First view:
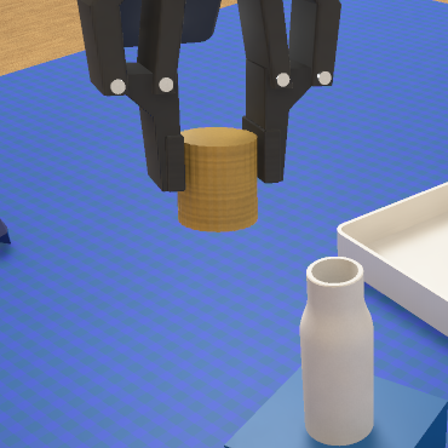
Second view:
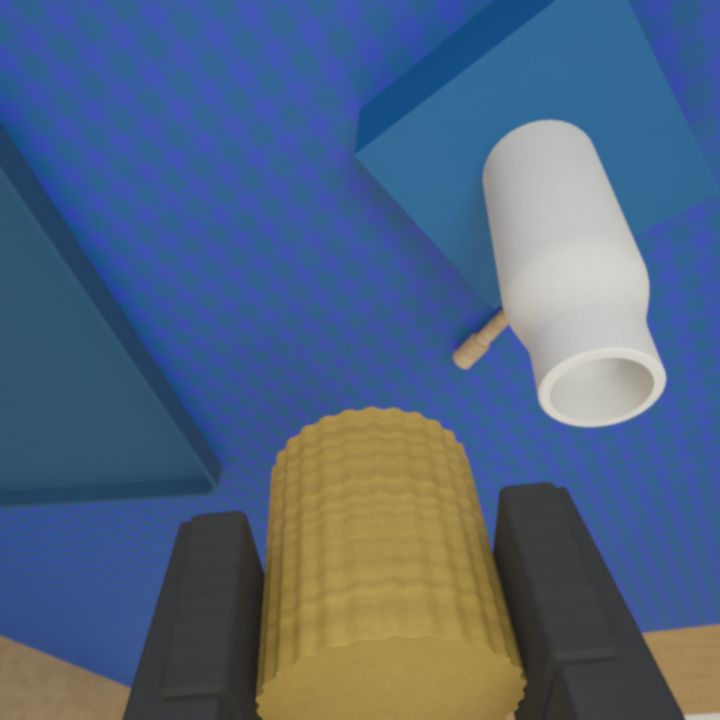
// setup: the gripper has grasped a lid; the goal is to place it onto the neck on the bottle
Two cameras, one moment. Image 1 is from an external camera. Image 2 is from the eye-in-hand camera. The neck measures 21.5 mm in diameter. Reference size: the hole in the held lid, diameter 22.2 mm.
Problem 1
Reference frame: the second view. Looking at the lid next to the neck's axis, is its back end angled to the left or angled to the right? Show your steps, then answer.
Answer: Leading end at (370, 479)
20 mm back along its center line: (383, 613)
If it were straight, that would be at (363, 625)
The difference has a component of 23.7 px to the right
At about 8.33 px/mm, that's 23.7 / 8.33 = 2.8 mm
Its back end leans asin(2.8 / 20) = 8° that way, so its leading end points to the left
=> right
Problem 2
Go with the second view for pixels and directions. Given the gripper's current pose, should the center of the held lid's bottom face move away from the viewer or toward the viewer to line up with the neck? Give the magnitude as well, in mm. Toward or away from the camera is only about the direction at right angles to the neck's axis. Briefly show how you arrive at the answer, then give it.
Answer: The second view: leading end at (370, 479), neck at (601, 391)
The first view: leading end at (218, 219), neck at (334, 270)
Let g be the gap along the axis, d the offset away from the second view's camera, and s the offset to the right in the second view
s ≈ -36.9 mm
In the second view it looks 4.8 mm out along the axis: 0.79 g + 0.6 d + 0.12 s = 4.8
In the first view it looks 19.5 mm out along the axis: 0.85 g - 0.45 d + 0.28 s = 19.5
Solving: g = 25.5 mm, d = -18.2 mm
=> away, 18.2 mm
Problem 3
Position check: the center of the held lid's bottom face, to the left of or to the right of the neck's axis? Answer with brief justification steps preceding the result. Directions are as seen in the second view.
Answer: Leading end at (370, 479), neck at (601, 391)
Gap along the axis ≈ 25.7 mm
Pushed straight on, it lands at (376, 348)
Its miss has a component of 216.9 px to the left
Scale that way ≈ 5.87 px/mm
Offset = 216.9 / 5.87 = 37.0 mm
=> left
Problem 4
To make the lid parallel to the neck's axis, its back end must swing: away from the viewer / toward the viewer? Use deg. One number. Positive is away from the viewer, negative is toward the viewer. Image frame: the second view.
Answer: 7
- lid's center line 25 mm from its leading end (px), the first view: (216, 150)
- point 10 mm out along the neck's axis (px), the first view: (334, 247)
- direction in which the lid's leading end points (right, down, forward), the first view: [-0.04, 0.92, 0.39]
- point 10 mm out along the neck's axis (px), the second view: (614, 437)
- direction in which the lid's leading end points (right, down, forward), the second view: [-0.05, -0.61, 0.79]
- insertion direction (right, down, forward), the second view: [0.06, -0.72, 0.69]
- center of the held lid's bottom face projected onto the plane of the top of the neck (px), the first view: (224, 280)
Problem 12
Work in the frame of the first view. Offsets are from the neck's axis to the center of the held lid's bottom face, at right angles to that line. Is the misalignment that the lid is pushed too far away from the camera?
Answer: No
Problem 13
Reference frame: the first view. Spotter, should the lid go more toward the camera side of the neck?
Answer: No
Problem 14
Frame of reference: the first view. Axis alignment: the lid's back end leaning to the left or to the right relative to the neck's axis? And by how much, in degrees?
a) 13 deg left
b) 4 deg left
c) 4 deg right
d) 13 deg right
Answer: c
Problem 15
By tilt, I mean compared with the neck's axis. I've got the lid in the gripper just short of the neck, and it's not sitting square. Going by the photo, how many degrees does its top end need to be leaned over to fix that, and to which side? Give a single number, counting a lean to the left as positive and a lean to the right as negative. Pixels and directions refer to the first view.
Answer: 4°
